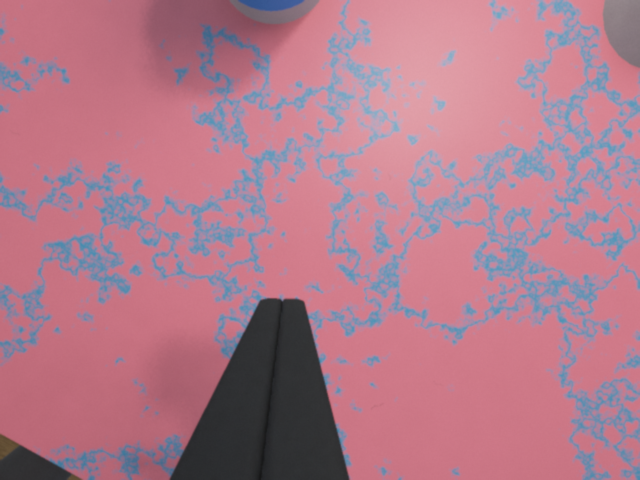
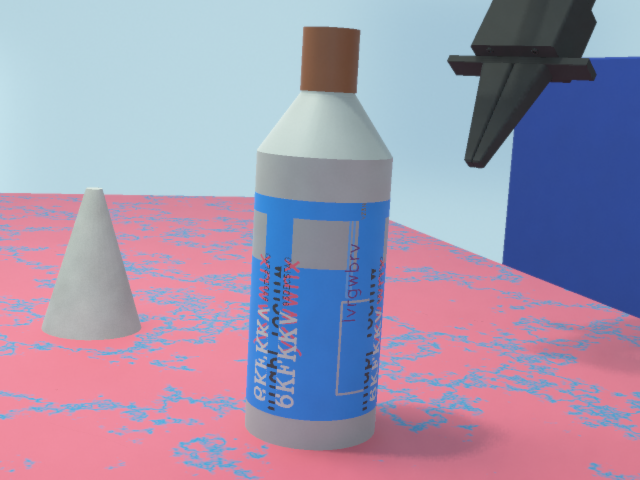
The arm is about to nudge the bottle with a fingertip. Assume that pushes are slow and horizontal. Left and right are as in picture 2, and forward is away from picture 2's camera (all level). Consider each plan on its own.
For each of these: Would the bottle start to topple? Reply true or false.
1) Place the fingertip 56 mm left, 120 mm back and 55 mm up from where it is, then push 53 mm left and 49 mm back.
true
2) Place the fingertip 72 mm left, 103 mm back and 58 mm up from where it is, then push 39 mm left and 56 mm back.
true
